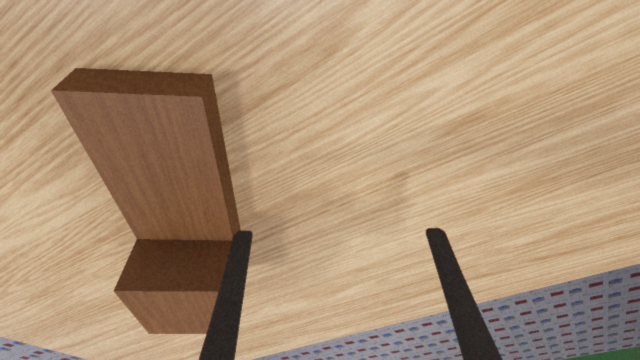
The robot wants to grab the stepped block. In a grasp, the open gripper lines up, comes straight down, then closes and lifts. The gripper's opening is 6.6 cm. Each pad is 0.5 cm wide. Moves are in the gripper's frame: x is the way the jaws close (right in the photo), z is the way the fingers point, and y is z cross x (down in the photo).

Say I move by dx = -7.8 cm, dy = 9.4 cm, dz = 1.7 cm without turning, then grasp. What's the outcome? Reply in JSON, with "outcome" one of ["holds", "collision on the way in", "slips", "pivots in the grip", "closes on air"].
{"outcome": "closes on air"}
